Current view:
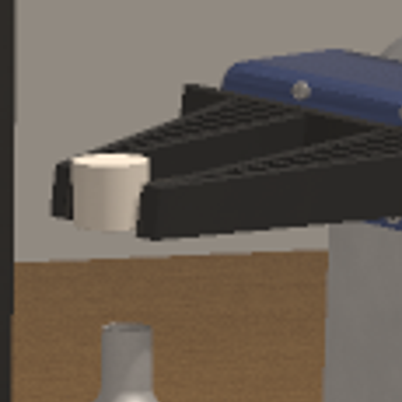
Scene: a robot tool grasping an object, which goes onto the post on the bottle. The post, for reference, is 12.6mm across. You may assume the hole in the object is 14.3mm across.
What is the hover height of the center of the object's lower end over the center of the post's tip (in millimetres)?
26.6

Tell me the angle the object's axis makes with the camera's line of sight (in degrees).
80

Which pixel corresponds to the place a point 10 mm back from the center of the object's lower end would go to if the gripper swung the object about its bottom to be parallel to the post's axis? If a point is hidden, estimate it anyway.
(111, 184)

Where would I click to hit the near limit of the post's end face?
(127, 331)

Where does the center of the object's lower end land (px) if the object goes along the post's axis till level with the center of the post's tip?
(108, 332)

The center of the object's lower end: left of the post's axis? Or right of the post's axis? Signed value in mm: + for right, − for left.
-4.6

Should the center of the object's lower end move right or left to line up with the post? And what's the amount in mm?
4.6 mm right

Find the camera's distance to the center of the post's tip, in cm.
68.3 cm

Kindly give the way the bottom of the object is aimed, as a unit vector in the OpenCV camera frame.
[0.01, 0.96, 0.27]

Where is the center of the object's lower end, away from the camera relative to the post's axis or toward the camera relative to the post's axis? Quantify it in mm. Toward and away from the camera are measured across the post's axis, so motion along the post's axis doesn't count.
Hard to tell from this view: probably between 15.0 mm toward and 6.0 mm away. A closer look or another angle would help.

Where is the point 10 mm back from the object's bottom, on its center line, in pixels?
(110, 184)

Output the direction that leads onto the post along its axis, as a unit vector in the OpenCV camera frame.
[-0.01, 0.97, 0.24]

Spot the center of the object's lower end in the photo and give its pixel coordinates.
(110, 225)

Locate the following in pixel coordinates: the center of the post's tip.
(127, 327)
